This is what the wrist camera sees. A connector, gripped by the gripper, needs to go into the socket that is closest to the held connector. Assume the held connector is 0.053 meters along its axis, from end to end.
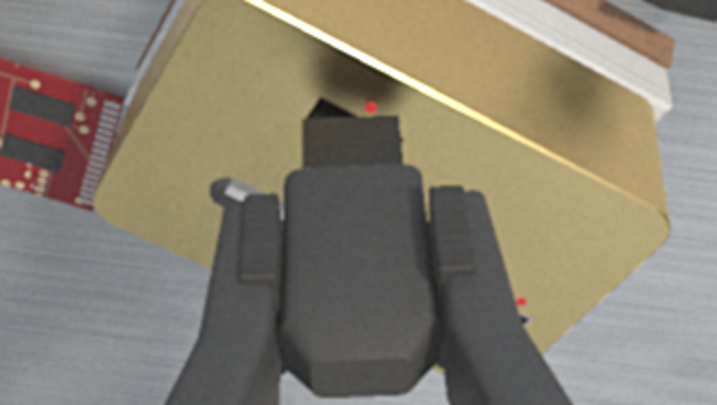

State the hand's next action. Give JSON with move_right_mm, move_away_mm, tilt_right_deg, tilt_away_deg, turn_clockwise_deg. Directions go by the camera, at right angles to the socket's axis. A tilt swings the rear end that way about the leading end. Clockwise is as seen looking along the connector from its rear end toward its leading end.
{"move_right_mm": -0.1, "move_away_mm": 5.1, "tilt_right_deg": -8, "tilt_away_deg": 2, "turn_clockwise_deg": 31}
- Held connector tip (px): [351, 135]
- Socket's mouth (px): [350, 134]
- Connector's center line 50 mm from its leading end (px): [361, 361]
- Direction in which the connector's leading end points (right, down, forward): [-0.02, -0.63, 0.77]
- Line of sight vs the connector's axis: 38.1 degrees
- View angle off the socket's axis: 39.7 degrees
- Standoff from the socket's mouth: 6.4 mm
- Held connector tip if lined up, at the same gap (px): [346, 157]
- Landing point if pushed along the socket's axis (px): [355, 112]
